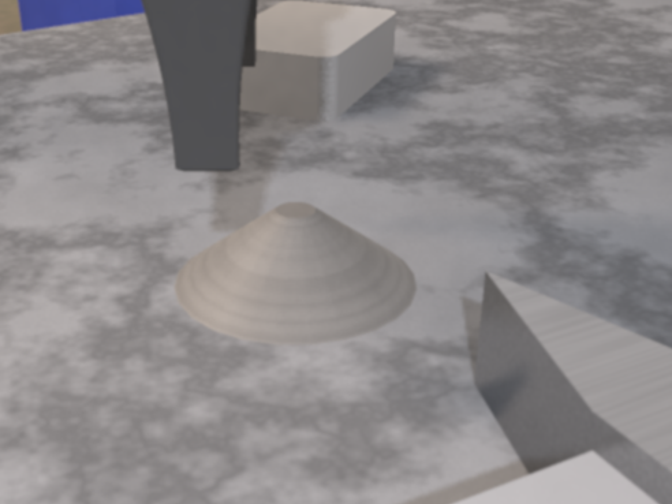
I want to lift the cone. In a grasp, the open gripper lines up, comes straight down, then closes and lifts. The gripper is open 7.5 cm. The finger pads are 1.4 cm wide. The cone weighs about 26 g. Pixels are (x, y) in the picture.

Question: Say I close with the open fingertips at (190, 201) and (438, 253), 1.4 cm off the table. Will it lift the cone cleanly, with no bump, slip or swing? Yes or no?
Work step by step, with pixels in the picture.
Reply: Way in: clear.
The fingers overlap it by 0.7 cm from their tips.
They meet a corner or a slope.
That's too steep for friction to hold.
Answer: No
